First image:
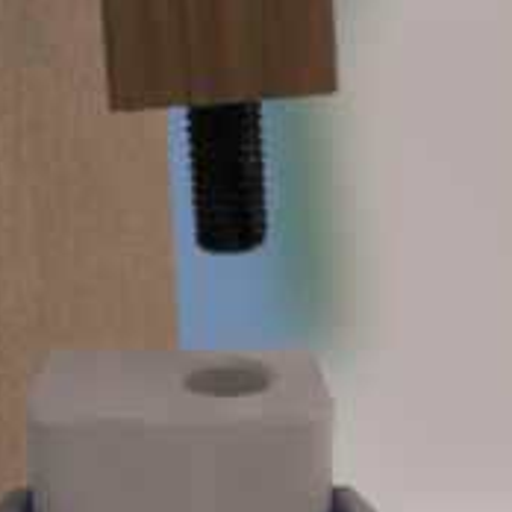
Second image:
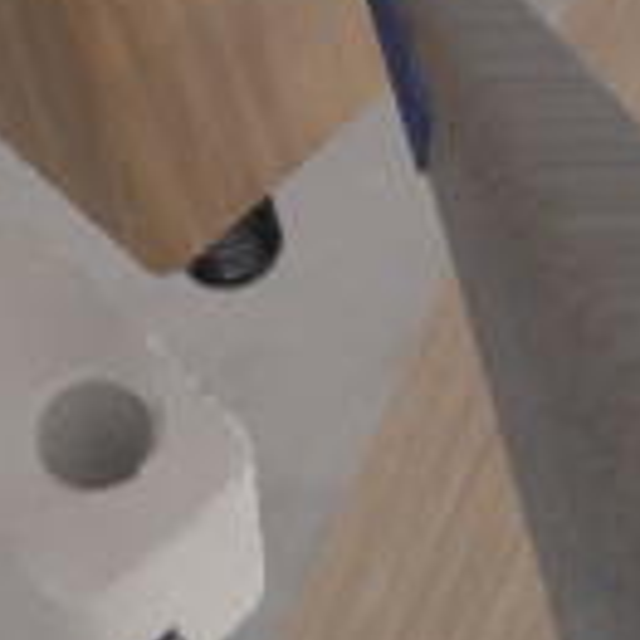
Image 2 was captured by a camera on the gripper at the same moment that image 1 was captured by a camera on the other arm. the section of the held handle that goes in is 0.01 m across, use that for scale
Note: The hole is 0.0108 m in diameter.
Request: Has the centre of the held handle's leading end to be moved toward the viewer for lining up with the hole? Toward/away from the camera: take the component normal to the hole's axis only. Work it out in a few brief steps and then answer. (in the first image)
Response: The first image: tip at x=231, y=241, hole at x=225, y=376
The second image: tip at x=229, y=245, hole at x=93, y=426
Let g be the gap along the axis, d the offset away from the first image's camera, and s the offset to the right in the first image
s ≈ 0.6 mm
In the first image it looks 17.9 mm out along the axis: 0.92 g + 0.39 d = 17.9
In the second image it looks 15.1 mm across the axis (right is positive): 0.89 d + 0.45 s = 15.1
Solving: g = 12.4 mm, d = 16.7 mm
Answer: Yes
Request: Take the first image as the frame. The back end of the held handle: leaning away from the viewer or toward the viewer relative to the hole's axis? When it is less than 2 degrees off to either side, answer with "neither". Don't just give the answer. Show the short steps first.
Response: If it were straight, the held handle would be seen about 74° from end-on
It's seen about 68° from end-on
Its back end leans 74 - 68 = 6° toward the viewer, so its tip points away from the viewer
Answer: Toward
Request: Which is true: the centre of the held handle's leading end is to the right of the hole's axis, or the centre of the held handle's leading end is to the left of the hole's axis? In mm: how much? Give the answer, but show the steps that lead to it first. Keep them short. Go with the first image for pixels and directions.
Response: Tip at x=231, y=241, hole at x=225, y=376
Gap along the axis ≈ 12.4 mm
Pushed straight in, it lands at x=230, y=329
Its miss has a component of 4.4 px to the right
Scale that way ≈ 7.62 px/mm
Offset = 4.4 / 7.62 = 0.6 mm
Answer: Right, 0.6 mm
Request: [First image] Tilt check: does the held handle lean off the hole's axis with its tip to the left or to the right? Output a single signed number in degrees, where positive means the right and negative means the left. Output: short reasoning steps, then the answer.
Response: Tip at x=231, y=241
20 mm back along its center line: x=221, y=90
If it were straight, that would be at x=233, y=86
The difference has a component of 12.0 px to the left
At about 8.0 px/mm, that's 12.0 / 8.0 = 1.5 mm
Its back end leans asin(1.5 / 20) = 4° that way, so its tip points to the right
Answer: 4
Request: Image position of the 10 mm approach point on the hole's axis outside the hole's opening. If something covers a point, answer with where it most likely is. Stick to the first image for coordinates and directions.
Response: x=226, y=299
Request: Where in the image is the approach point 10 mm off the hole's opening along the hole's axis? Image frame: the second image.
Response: x=80, y=364
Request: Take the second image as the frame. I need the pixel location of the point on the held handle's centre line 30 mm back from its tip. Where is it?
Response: x=157, y=24
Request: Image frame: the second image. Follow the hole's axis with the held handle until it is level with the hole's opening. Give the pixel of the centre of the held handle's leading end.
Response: x=238, y=325
